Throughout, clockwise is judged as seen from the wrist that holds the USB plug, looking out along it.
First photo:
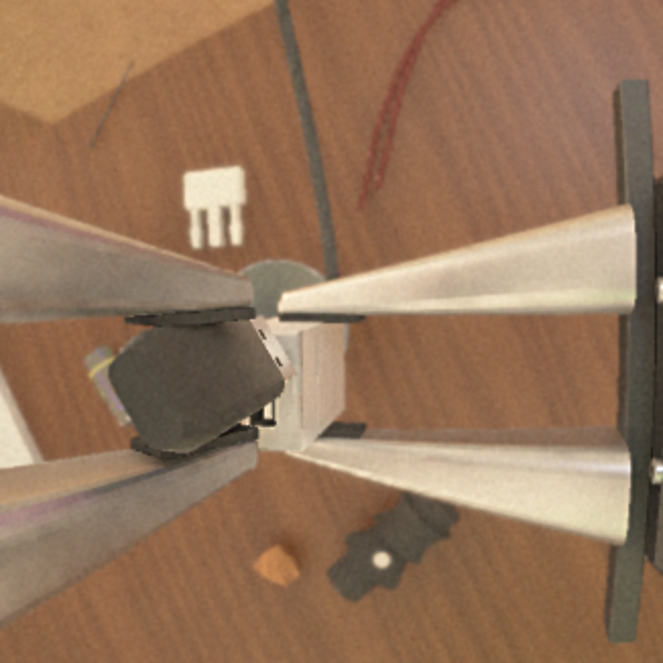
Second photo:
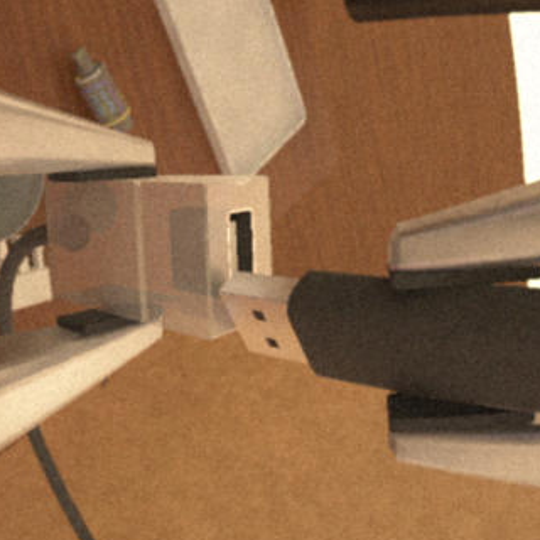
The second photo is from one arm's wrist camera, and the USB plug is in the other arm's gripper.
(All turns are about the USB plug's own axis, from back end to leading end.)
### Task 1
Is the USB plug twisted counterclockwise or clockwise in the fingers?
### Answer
Counterclockwise
